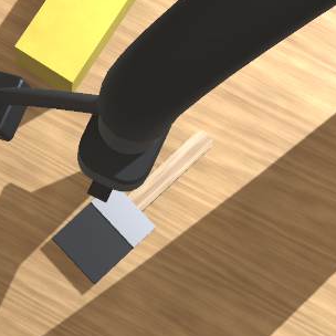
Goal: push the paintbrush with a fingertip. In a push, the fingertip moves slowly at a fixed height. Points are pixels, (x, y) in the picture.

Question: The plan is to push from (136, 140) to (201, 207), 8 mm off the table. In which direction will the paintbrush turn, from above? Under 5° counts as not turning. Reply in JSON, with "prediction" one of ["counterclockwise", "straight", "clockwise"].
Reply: {"prediction": "clockwise"}
